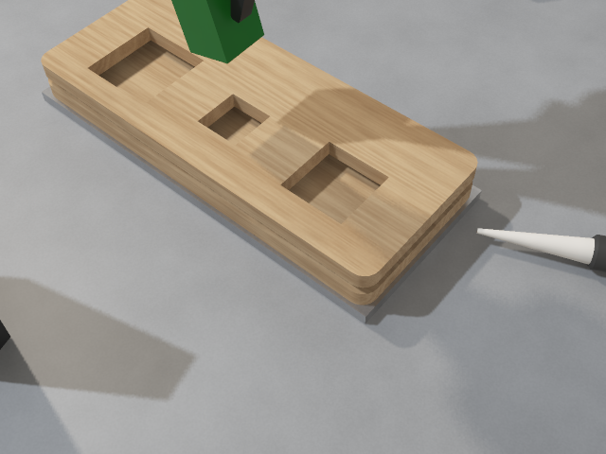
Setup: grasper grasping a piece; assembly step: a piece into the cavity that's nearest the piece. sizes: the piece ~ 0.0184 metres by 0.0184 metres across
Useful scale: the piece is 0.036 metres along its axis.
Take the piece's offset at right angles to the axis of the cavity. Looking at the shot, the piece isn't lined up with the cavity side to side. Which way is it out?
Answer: Right
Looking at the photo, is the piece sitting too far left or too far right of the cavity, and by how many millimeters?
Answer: Too far right, 1 mm
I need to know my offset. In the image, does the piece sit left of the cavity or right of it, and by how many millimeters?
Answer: Right of it, 1 mm
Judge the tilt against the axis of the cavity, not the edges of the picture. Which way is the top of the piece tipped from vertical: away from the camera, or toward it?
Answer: away
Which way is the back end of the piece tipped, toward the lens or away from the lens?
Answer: Away from the lens
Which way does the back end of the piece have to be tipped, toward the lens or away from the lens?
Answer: Toward the lens
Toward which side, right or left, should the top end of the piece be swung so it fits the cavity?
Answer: right
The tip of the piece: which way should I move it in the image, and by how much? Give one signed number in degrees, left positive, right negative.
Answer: 10°
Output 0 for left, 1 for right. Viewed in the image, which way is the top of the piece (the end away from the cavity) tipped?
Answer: 0
